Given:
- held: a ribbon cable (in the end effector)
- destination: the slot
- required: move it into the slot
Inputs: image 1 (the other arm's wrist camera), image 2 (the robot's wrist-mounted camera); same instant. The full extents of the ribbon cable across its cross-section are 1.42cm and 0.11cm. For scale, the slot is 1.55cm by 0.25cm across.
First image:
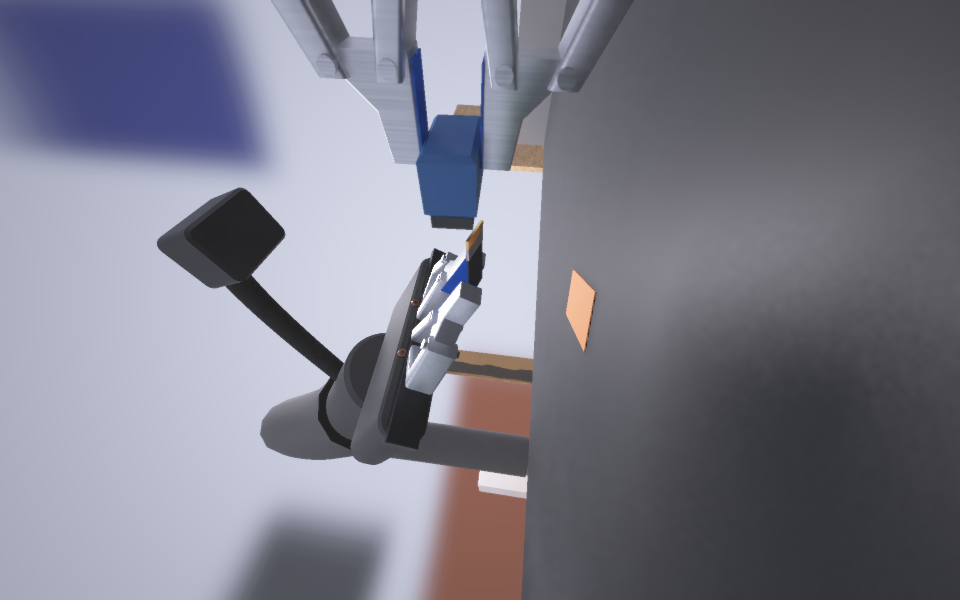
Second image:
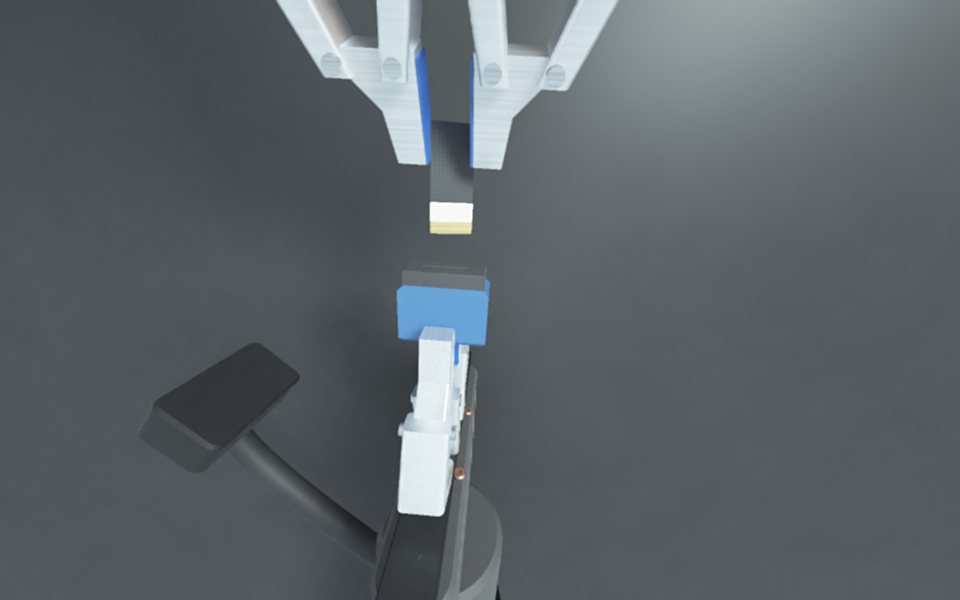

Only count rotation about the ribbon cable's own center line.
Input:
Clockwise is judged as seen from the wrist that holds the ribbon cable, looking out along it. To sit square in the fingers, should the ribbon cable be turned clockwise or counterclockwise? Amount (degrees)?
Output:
Clockwise, 19°
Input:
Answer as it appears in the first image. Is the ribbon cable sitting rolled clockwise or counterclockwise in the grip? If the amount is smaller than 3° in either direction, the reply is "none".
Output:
Clockwise
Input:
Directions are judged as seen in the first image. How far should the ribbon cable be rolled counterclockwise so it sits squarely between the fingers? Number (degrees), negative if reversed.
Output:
19
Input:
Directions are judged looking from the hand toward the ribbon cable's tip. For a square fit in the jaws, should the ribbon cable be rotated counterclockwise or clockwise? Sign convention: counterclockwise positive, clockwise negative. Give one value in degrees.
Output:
-19
